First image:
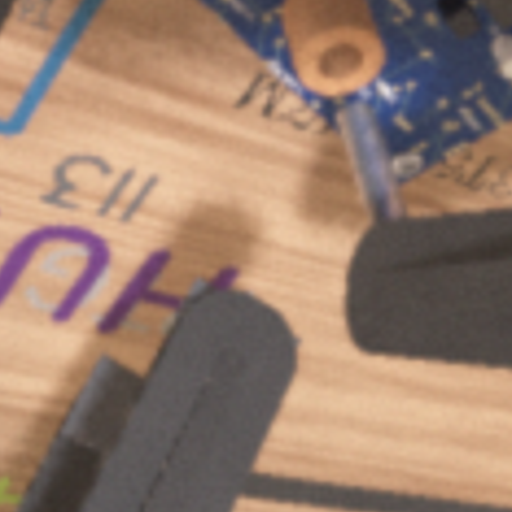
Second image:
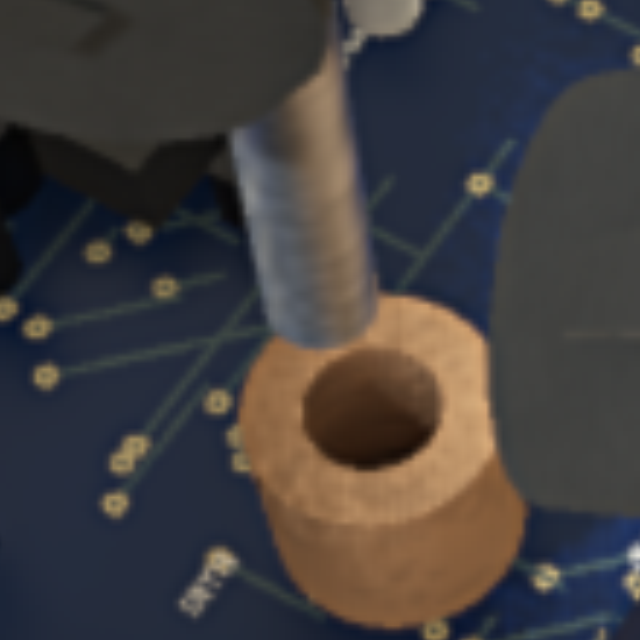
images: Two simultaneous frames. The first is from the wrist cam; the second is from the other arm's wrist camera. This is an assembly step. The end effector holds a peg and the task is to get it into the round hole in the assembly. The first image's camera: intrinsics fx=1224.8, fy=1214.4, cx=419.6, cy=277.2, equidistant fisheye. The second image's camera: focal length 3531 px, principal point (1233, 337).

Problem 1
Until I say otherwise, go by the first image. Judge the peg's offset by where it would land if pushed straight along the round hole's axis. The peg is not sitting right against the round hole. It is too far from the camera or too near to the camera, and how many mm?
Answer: Too near to the camera, by 1 mm.
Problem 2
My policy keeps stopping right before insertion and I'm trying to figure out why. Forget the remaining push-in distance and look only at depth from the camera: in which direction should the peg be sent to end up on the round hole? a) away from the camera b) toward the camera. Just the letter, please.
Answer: a
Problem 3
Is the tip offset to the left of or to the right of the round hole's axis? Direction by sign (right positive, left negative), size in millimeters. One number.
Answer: 0
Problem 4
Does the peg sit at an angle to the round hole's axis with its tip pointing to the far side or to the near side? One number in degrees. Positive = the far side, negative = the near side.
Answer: -3
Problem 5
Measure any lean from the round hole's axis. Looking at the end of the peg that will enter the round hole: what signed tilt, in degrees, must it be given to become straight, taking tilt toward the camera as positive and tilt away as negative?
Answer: -3°
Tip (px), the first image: (355, 114)
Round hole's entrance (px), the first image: (340, 61)
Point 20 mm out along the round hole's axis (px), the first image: (373, 162)
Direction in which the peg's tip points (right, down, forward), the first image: [-0.26, -0.80, 0.55]
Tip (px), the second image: (323, 305)
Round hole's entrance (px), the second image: (373, 408)
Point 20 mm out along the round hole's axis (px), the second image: (316, 193)
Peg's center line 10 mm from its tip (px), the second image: (301, 184)
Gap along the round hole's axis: 12 mm
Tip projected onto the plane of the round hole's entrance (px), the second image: (356, 425)
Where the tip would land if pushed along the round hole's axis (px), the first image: (337, 56)
